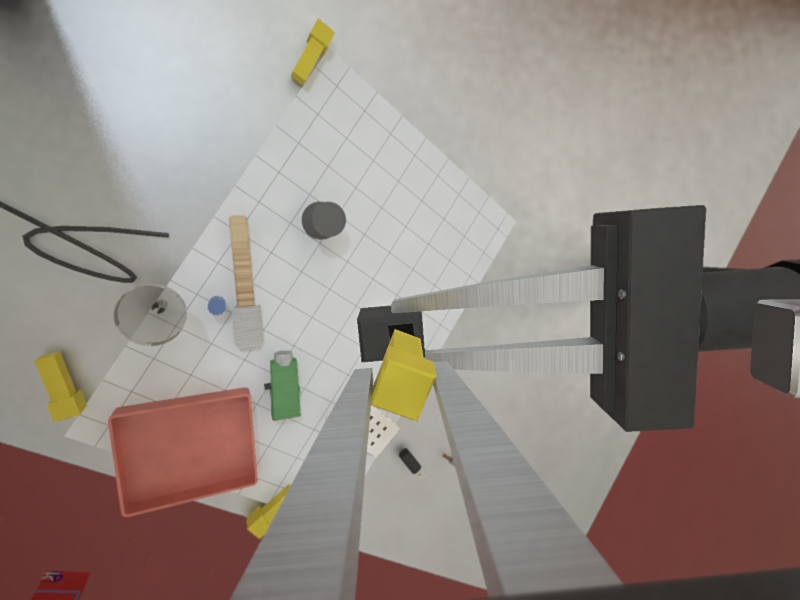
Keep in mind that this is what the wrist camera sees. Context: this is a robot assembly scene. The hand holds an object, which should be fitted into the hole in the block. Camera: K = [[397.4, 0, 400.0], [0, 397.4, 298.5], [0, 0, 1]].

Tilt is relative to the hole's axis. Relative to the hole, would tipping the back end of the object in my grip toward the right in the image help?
Yes
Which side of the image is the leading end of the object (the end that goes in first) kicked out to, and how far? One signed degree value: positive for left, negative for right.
-2.1°
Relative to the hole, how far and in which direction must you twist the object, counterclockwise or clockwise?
Twist it 25.5° counterclockwise.
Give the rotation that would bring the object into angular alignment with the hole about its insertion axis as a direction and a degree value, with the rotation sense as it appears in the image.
anticlockwise 25.5 deg
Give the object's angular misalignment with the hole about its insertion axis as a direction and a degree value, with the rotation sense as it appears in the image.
clockwise 25.5 deg
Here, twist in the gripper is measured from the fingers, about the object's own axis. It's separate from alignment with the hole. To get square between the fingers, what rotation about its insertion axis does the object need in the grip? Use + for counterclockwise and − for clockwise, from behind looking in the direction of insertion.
25.5°
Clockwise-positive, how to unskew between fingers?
-25.5°
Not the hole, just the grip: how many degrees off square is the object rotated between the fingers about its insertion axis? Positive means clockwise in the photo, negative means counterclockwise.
25.5°
